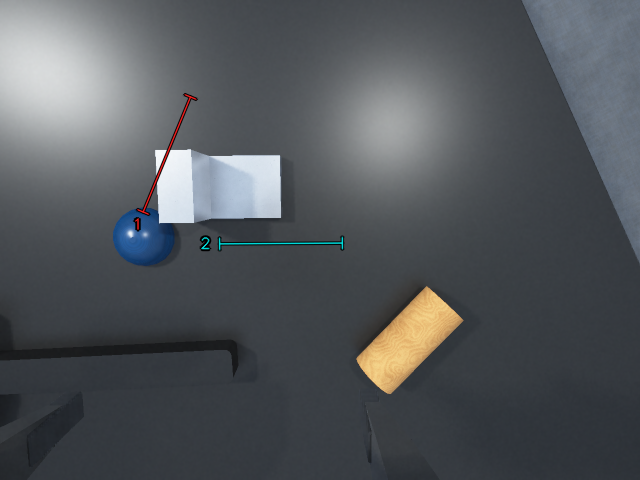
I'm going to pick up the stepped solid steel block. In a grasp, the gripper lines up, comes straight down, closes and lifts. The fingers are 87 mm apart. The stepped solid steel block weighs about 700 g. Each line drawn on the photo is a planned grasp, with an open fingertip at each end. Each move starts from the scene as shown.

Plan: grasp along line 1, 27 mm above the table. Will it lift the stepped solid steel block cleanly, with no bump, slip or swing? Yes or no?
No

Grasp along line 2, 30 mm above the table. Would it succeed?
No
